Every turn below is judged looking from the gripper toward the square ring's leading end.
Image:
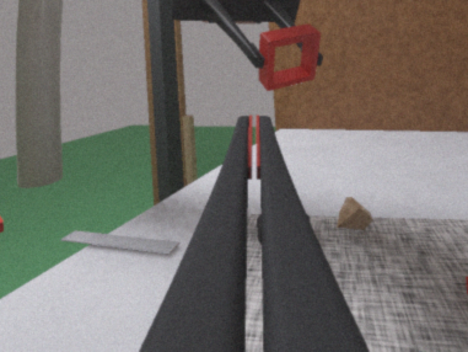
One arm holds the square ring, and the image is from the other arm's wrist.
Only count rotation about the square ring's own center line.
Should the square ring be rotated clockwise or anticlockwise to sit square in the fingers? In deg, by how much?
Anticlockwise, 10°
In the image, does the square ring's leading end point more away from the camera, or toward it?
Toward
